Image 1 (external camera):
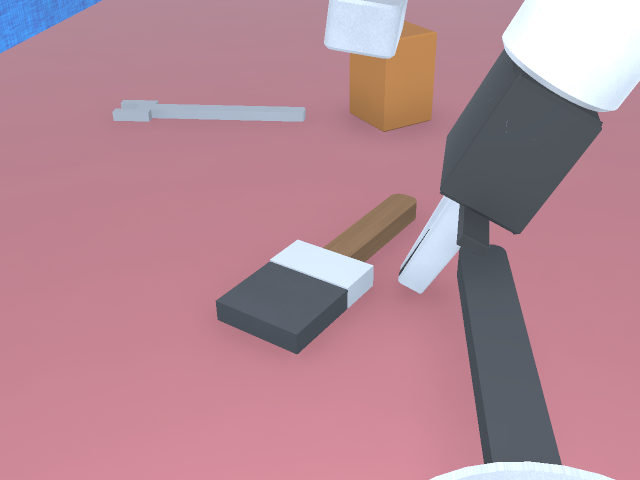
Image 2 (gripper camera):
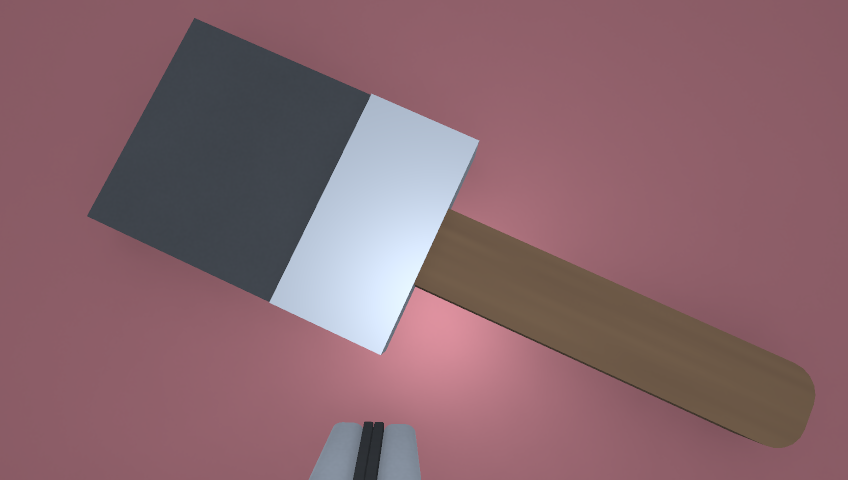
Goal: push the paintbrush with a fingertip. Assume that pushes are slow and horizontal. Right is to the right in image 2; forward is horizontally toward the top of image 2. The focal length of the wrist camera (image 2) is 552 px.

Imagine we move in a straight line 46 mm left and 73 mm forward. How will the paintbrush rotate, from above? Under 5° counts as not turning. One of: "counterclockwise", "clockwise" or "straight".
clockwise
